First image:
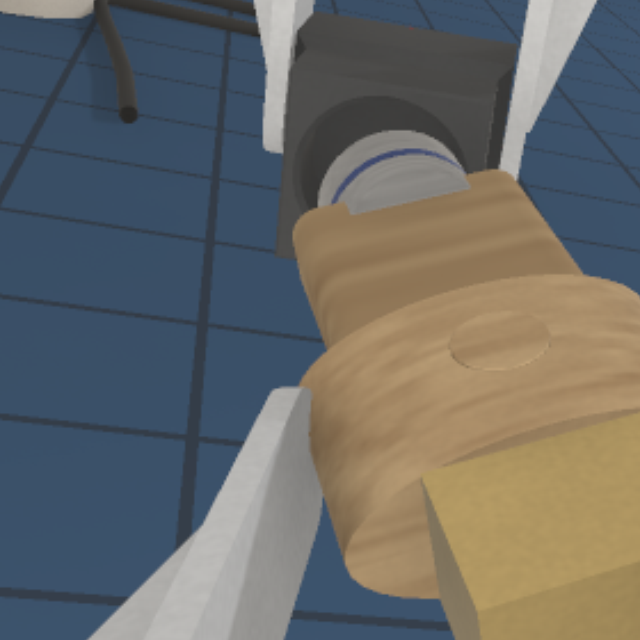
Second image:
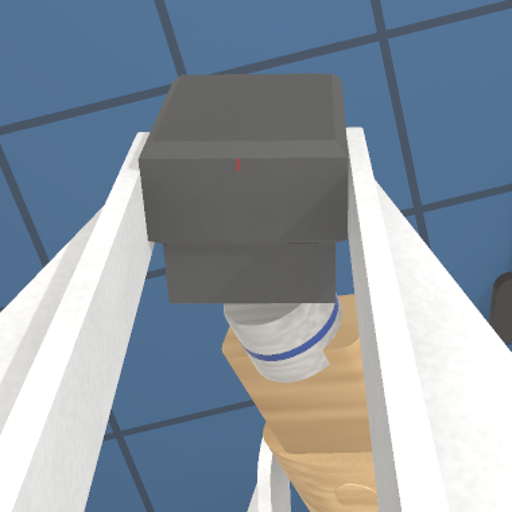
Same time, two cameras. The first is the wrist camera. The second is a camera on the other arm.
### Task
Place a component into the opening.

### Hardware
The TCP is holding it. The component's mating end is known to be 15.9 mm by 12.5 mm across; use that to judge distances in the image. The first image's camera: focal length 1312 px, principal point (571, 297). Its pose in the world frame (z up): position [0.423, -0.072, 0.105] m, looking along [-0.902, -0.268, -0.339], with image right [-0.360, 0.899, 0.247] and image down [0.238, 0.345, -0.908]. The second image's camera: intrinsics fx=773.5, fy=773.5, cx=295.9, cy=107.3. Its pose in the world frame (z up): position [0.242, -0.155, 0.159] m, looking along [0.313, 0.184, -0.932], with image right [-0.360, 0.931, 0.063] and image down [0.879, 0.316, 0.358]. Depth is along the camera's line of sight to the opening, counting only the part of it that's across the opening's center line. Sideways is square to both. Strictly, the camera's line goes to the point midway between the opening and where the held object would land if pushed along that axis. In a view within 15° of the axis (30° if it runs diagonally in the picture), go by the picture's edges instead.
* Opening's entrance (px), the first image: (381, 181)
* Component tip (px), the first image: (391, 196)
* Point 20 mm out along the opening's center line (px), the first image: (352, 248)
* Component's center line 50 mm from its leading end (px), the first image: (545, 485)
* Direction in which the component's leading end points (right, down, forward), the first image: [-0.34, -0.50, 0.80]
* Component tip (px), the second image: (270, 285)
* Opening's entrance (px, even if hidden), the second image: (257, 257)
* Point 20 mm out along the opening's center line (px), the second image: (263, 365)
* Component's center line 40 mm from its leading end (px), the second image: (364, 453)
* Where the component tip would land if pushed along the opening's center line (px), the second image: (269, 258)
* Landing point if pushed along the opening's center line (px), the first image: (397, 182)
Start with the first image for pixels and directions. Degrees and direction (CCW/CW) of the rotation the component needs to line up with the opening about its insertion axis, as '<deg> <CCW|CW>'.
15 CW
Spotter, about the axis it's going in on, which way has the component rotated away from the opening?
Counterclockwise
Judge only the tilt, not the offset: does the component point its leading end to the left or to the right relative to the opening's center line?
Left
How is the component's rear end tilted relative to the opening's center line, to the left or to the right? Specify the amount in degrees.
Right, 22°
